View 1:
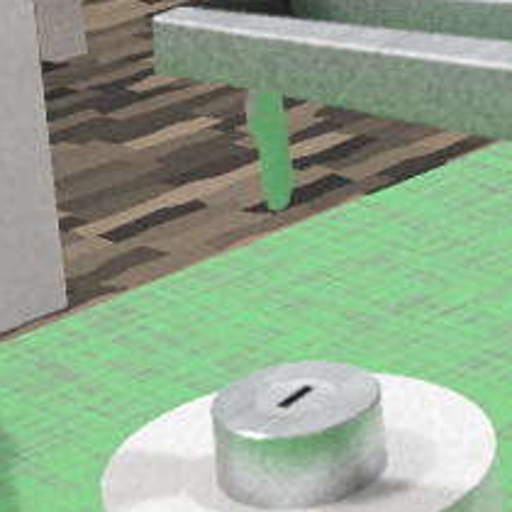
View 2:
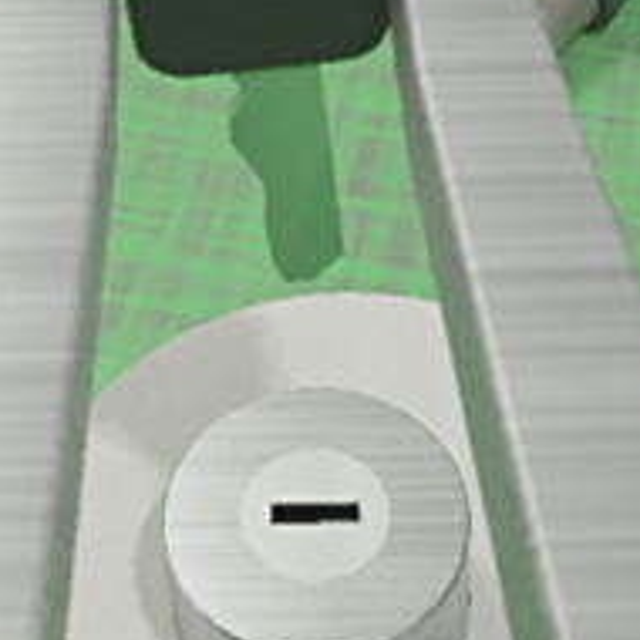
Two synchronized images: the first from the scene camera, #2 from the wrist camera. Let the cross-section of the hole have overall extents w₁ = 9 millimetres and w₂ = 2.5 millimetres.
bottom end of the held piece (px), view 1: (278, 207)
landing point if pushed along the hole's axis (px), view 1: (296, 396)
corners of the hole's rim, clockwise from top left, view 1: (274, 406), (305, 385), (316, 387), (286, 408)
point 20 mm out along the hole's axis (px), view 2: (306, 382)
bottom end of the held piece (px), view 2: (299, 272)
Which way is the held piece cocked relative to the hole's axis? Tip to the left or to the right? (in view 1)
right
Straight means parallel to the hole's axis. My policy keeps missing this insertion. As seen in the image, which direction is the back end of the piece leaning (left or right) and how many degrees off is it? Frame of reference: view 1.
Left, 2.9 degrees
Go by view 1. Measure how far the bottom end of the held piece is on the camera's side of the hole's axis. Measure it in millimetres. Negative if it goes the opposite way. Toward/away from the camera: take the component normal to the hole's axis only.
+0.1
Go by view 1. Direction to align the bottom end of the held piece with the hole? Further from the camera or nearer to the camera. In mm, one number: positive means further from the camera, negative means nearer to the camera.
+0.1
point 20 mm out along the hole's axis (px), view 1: (285, 289)
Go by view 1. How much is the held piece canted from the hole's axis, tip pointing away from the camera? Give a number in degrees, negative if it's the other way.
+2.0
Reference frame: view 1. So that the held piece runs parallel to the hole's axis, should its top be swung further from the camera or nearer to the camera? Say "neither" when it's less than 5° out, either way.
neither
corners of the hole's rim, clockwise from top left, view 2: (268, 503), (360, 501), (361, 524), (268, 525)
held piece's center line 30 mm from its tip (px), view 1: (254, 43)
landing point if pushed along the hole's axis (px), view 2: (314, 514)
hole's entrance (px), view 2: (315, 513)
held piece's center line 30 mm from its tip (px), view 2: (259, 14)
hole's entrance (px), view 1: (296, 396)
